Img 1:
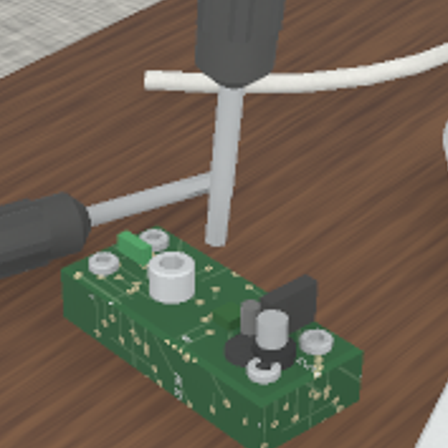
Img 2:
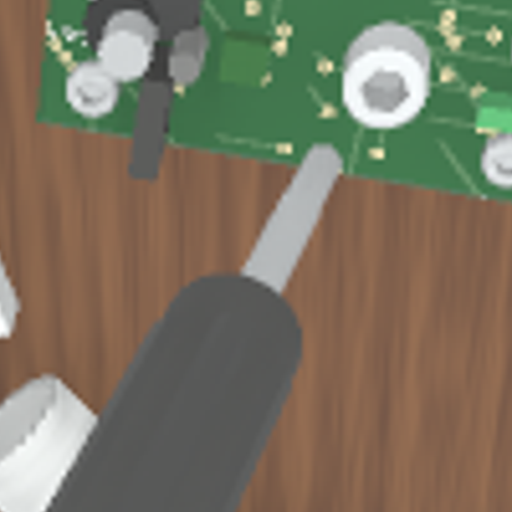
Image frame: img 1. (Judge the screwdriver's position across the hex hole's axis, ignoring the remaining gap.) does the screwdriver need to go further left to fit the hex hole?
yes
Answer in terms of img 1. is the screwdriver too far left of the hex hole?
no
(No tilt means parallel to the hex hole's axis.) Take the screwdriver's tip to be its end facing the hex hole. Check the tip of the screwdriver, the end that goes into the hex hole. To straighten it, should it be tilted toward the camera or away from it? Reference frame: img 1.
Toward the camera
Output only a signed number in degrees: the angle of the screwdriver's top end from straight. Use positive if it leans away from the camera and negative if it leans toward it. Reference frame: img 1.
-8.8
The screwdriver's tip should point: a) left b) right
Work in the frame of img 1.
b
